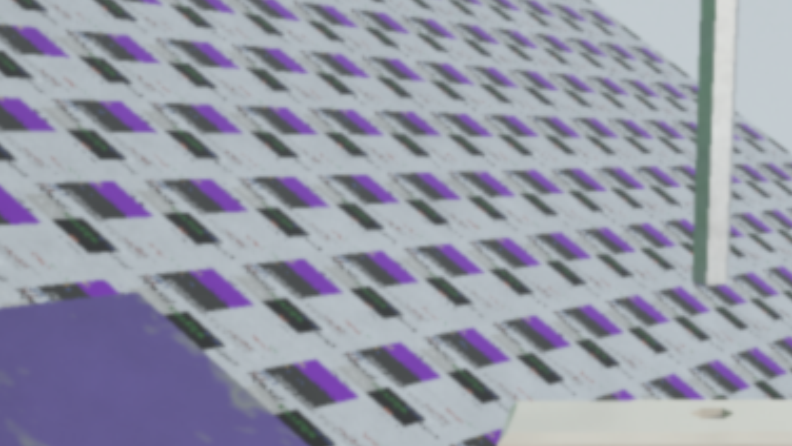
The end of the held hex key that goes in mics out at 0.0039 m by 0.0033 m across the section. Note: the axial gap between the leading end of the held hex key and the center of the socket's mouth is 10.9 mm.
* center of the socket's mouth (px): (711, 413)
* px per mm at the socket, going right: 10.4
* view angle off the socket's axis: 74 degrees
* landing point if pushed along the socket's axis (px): (709, 389)
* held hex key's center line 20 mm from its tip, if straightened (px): (711, 75)
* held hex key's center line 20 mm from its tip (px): (717, 76)

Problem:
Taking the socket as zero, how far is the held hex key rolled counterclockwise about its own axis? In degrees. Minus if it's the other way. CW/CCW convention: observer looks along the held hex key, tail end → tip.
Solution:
18

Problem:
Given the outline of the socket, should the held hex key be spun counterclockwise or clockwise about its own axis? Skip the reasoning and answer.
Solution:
clockwise

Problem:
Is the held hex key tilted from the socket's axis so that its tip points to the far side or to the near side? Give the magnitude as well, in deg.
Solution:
far side, 2 degrees
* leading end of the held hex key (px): (710, 283)
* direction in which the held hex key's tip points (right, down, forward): [-0.02, 0.94, 0.35]

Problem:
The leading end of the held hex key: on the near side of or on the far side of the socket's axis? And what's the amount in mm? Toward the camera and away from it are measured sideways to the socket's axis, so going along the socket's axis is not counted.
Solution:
far side, 9 mm

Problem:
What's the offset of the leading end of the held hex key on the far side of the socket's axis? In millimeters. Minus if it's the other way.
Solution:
9
